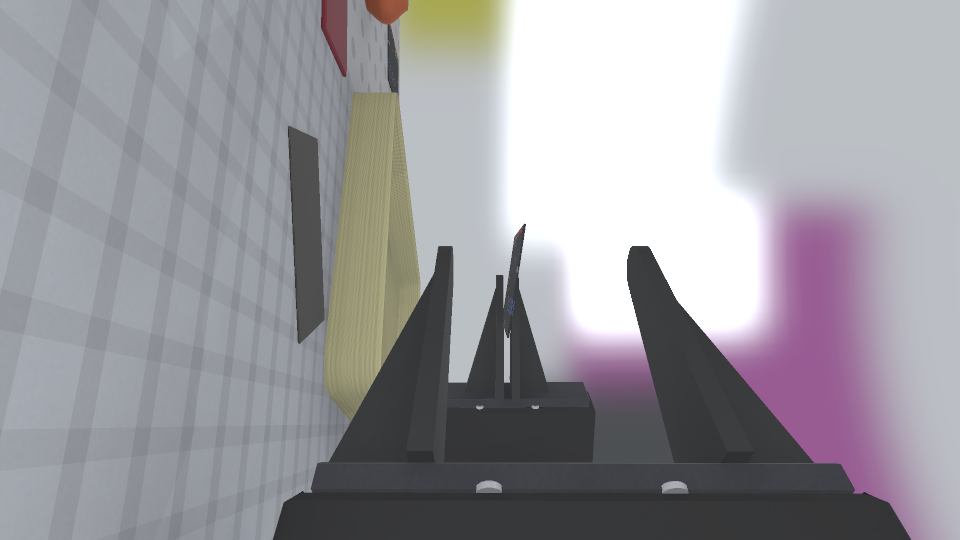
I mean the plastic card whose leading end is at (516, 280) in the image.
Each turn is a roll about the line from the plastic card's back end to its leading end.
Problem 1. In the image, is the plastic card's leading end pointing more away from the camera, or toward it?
toward
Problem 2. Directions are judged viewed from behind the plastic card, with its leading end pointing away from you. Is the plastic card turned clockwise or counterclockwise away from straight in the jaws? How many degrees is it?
9° counterclockwise
